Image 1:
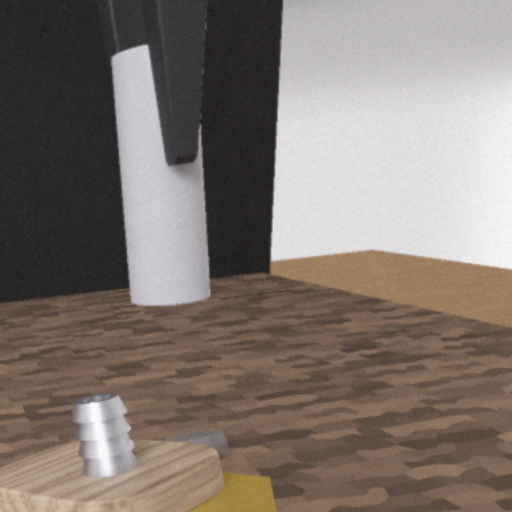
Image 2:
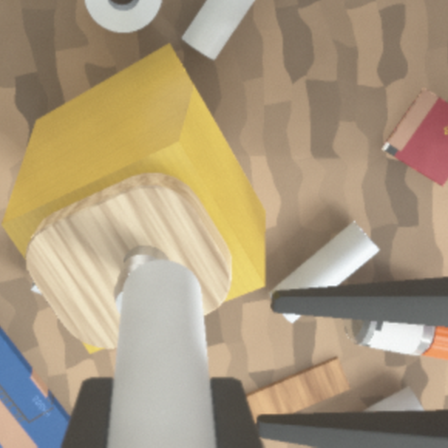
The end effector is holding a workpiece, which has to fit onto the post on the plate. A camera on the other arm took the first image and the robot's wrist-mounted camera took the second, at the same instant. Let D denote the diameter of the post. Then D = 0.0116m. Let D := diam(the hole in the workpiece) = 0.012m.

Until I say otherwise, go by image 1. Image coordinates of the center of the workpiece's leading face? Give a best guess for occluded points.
[170, 299]
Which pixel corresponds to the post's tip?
[95, 398]
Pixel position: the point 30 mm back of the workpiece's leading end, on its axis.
[159, 140]
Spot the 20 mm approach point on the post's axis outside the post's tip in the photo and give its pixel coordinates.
[75, 303]
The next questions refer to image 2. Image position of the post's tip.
[136, 305]
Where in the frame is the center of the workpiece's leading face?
[161, 294]
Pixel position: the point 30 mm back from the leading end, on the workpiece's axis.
[161, 409]
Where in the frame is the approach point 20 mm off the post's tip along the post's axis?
[118, 371]
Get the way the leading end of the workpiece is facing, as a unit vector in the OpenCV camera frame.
[0.00, -0.26, 0.97]
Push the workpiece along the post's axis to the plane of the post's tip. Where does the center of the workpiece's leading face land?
[173, 243]
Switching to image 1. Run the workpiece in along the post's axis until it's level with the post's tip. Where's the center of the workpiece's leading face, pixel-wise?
[187, 385]
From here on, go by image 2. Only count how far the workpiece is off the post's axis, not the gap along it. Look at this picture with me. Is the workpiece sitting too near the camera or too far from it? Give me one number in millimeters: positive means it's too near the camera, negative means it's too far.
+17.7 mm
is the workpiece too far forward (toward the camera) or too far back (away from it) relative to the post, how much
too far forward, 17.7 mm
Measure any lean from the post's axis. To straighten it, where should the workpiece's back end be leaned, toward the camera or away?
It should be leaned away from the camera.
